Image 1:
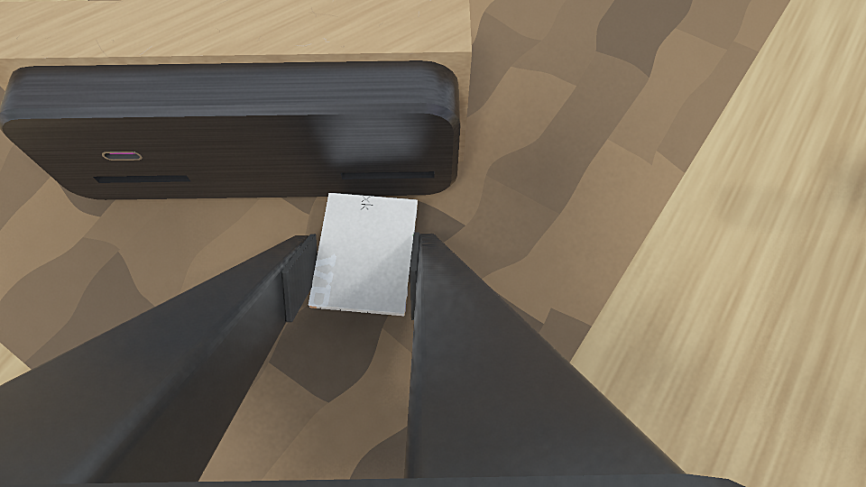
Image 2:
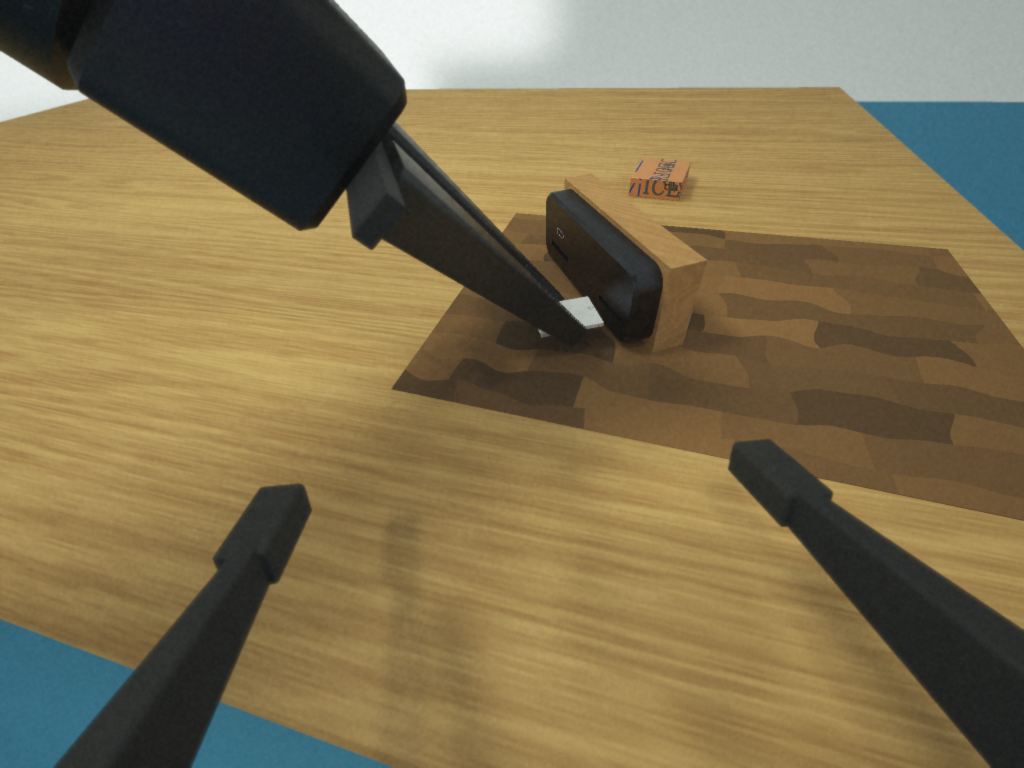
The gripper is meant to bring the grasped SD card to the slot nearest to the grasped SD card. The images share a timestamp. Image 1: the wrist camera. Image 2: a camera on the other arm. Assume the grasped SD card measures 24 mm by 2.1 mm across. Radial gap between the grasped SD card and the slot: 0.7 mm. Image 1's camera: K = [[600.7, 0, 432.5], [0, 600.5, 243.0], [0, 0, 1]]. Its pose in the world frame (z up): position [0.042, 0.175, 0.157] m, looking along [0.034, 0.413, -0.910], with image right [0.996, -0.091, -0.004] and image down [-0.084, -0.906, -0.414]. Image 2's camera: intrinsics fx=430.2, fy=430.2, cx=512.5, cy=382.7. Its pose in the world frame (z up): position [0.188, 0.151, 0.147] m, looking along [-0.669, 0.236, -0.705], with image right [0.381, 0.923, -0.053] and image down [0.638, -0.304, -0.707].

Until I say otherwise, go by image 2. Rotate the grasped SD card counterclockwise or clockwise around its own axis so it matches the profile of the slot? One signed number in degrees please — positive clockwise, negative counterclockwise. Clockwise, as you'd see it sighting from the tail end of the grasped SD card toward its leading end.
0
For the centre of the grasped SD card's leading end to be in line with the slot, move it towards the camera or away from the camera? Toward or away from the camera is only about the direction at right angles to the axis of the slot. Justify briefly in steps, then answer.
Image 2: leading end at (595, 310), slot at (610, 309)
Image 1: leading end at (373, 197), slot at (387, 175)
Let g be the gap along the axis, d the offset away from image 2's camera, and s the offset downward in image 2
s ≈ -1.5 mm
In image 2 it looks 7.2 mm out along the axis: 0.9 g + 0.43 d = 7.2
In image 1 it looks -3.7 mm across the axis (right is positive): -0.72 d + 0.69 s = -3.7
Solving: g = 6.2 mm, d = 3.7 mm
Final answer: towards
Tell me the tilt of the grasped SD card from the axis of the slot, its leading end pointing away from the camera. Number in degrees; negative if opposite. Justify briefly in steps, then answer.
If it were straight, the grasped SD card would be seen about 67° from end-on
It's seen about 72° from end-on
Its tail end leans 72 - 67 = 5° away from the camera, so its leading end points towards the camera
Final answer: -5
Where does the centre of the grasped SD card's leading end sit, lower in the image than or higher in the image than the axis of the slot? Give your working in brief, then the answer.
Leading end at (595, 310), slot at (610, 309)
Gap along the axis ≈ 6.2 mm
Pushed straight in, it lands at (606, 307)
Its miss has a component of 2.9 px up in the image
Scale that way ≈ 1.96 px/mm
Offset = 2.9 / 1.96 = 1.5 mm
Final answer: higher
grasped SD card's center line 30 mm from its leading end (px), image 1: (357, 303)
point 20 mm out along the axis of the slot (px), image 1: (386, 242)
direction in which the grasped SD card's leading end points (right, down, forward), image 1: [0.09, -0.91, 0.40]
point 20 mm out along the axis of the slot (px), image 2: (574, 318)
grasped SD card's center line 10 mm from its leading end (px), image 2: (576, 313)
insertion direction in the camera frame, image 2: [0.95, -0.25, 0.18]
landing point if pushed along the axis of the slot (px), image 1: (374, 178)
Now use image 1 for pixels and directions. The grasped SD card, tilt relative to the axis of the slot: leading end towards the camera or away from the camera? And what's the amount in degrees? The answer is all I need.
towards, 1°
